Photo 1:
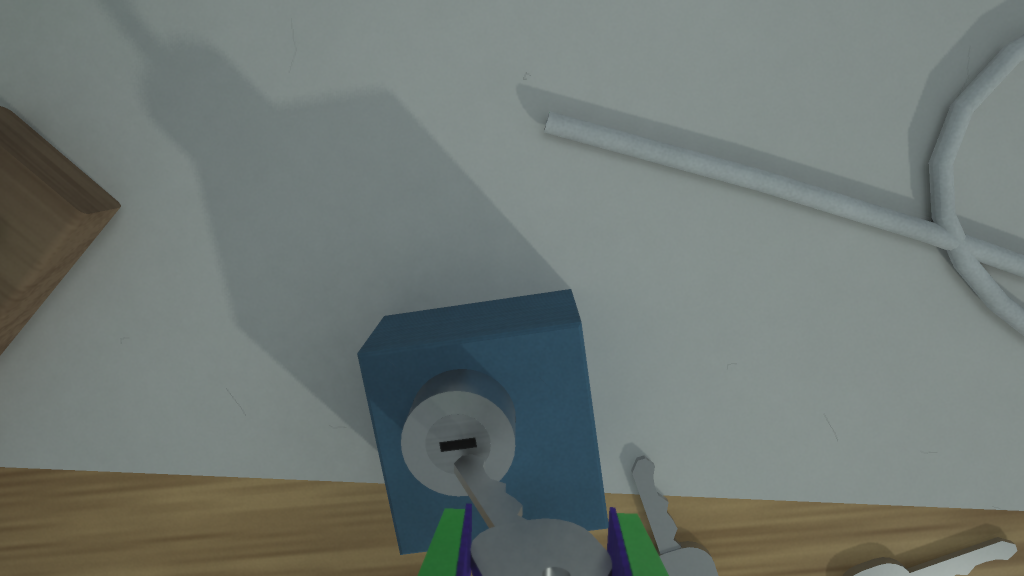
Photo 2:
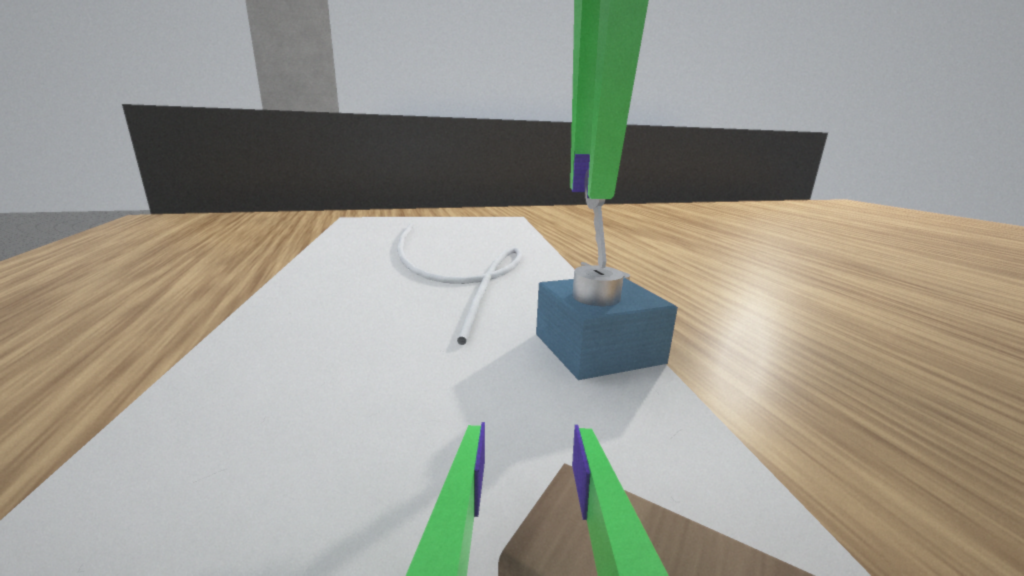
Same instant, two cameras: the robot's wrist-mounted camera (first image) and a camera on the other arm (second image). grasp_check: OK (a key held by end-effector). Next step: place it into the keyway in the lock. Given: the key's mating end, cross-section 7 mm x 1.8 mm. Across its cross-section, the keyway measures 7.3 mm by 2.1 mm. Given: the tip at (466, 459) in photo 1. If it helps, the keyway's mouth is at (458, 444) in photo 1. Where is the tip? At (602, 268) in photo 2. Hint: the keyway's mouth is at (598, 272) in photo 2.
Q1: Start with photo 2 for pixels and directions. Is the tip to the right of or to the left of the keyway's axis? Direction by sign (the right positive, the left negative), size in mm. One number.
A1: 1.5
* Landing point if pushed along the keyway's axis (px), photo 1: (467, 455)

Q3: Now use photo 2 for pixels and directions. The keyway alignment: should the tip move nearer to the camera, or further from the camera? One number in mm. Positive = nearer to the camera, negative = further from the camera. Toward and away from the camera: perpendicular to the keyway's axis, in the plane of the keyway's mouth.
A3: 2.7

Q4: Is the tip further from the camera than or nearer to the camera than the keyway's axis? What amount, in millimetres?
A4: Further, 2.7 mm
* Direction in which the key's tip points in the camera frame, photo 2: [0.10, 1.00, 0.01]
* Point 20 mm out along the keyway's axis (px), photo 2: (603, 230)
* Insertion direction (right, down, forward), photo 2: [-0.03, 0.94, 0.35]

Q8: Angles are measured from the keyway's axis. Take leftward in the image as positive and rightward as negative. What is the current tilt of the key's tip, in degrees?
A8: -11°

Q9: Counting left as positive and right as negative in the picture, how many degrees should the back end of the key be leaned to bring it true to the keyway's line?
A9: -11°

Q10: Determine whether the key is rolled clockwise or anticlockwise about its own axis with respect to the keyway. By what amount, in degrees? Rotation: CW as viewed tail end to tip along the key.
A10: Clockwise, 10°

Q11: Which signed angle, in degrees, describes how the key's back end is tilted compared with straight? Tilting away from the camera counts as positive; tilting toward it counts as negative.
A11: +18°

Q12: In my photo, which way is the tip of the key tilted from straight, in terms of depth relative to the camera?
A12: Toward the camera
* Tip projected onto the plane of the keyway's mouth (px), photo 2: (602, 271)
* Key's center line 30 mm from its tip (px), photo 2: (596, 204)
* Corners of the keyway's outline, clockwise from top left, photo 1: (439, 442), (475, 437), (477, 447), (440, 452)
